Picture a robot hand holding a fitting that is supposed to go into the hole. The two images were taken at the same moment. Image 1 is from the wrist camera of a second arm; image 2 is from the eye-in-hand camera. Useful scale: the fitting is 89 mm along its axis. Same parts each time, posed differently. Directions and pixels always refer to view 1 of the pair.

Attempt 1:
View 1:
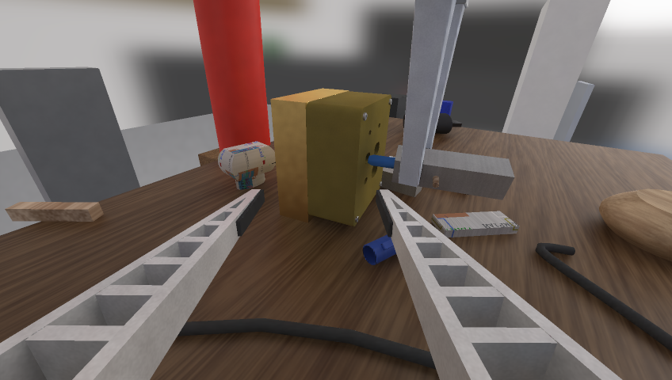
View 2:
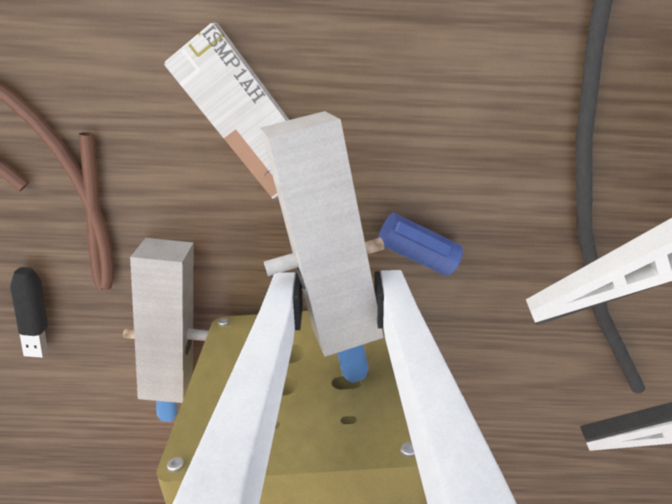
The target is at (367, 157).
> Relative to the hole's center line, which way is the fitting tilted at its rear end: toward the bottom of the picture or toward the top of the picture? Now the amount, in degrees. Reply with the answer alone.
Up, 2°
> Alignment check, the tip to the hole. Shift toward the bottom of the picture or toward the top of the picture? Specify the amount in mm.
Up, 1.0 mm
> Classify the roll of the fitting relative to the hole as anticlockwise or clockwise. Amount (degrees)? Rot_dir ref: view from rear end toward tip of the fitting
Anticlockwise, 14°
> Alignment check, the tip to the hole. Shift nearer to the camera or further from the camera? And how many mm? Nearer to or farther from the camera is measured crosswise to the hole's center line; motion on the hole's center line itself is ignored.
Further, 3.3 mm
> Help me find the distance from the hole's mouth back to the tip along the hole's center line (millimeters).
1.8 mm

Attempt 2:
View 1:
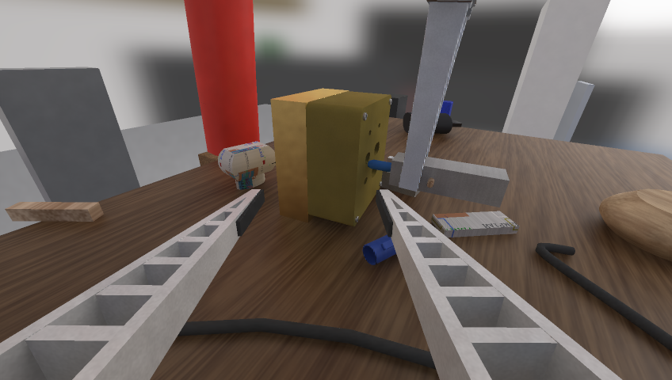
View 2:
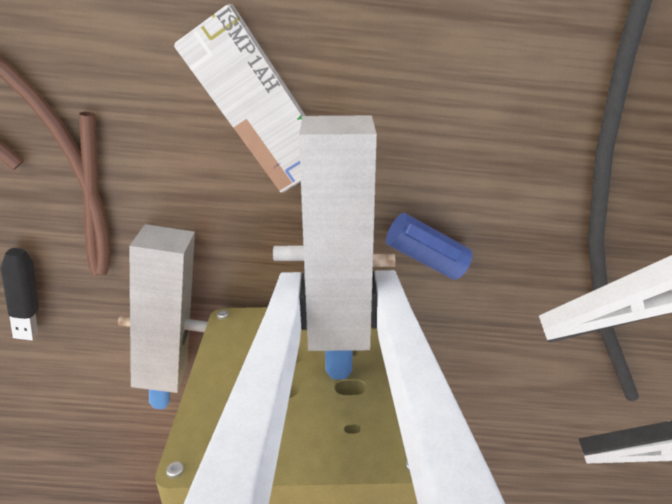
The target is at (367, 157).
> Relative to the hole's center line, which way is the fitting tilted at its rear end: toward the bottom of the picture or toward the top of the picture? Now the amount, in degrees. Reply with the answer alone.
0°
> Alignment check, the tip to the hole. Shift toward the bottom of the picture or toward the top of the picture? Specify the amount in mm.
Up, 3.9 mm
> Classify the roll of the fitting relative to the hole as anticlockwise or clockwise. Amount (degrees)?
0°
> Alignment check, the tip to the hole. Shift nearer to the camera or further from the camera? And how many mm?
Nearer, 5.6 mm
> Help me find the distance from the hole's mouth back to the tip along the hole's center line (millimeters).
0.2 mm

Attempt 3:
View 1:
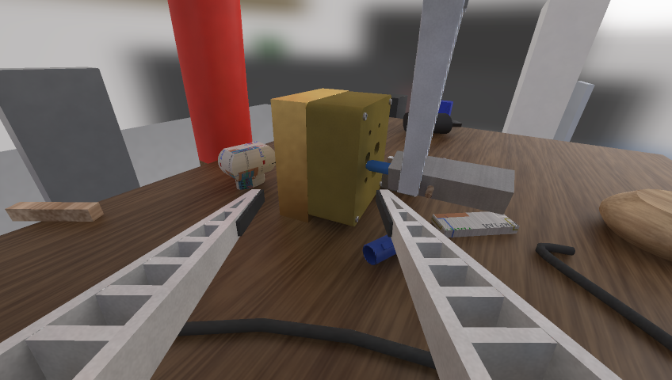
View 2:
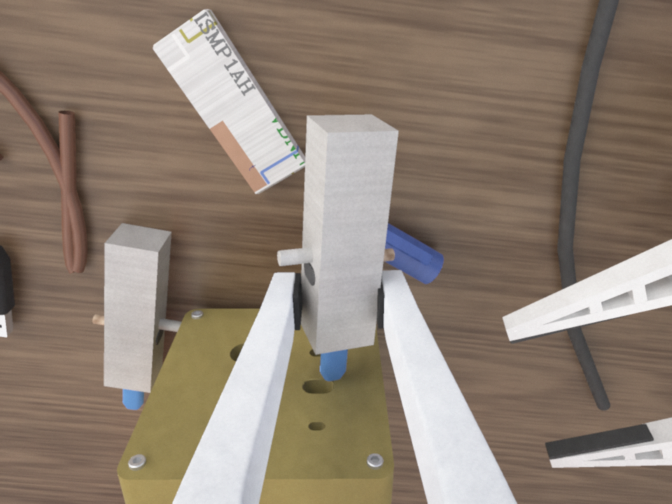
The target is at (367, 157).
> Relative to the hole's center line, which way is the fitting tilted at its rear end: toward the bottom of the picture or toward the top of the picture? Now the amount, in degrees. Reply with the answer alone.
Down, 1°
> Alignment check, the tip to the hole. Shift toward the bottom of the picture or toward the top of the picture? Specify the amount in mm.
Up, 4.7 mm
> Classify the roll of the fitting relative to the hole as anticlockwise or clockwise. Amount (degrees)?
Anticlockwise, 19°
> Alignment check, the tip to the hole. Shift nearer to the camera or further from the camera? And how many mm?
Further, 3.5 mm
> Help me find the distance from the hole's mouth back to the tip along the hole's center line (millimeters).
1.4 mm
